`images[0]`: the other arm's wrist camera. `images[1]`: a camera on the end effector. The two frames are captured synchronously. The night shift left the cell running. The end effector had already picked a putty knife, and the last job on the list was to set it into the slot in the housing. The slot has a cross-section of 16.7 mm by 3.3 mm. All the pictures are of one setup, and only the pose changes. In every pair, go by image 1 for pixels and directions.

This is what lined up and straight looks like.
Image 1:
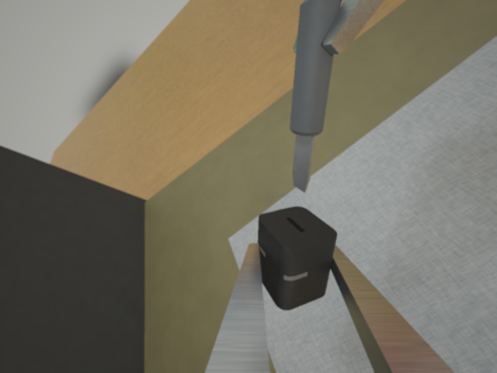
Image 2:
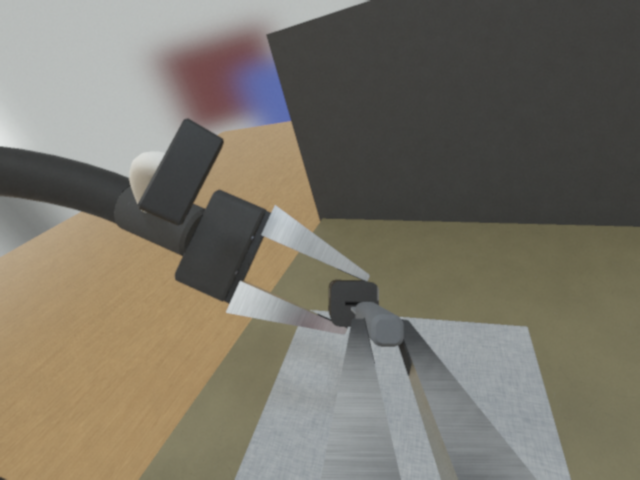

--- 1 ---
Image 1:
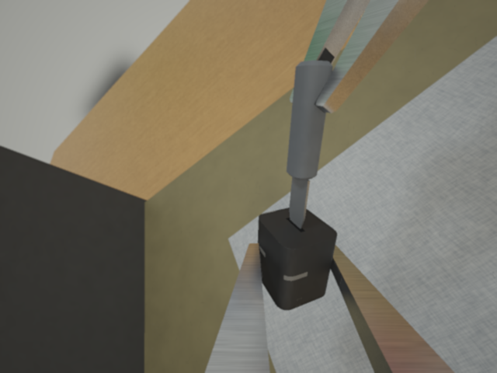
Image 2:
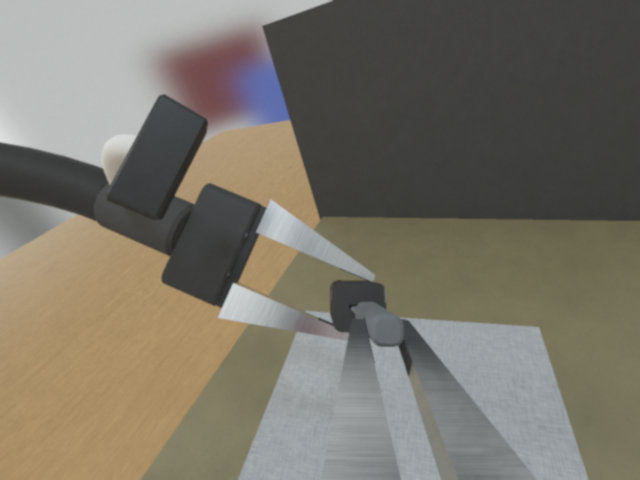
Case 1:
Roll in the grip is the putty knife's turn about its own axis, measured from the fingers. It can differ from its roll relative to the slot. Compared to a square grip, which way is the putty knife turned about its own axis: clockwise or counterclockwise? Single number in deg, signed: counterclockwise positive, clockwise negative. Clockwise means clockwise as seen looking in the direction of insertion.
1
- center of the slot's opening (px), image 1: (295, 224)
